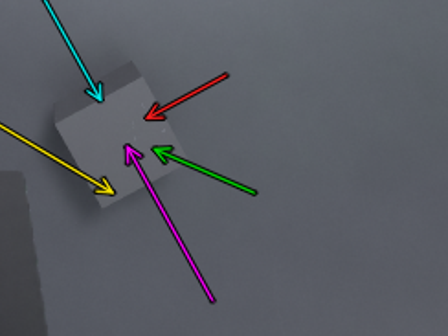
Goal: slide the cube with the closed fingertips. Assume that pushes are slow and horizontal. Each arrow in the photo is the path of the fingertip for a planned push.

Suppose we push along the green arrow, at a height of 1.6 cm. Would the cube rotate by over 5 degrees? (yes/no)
yes
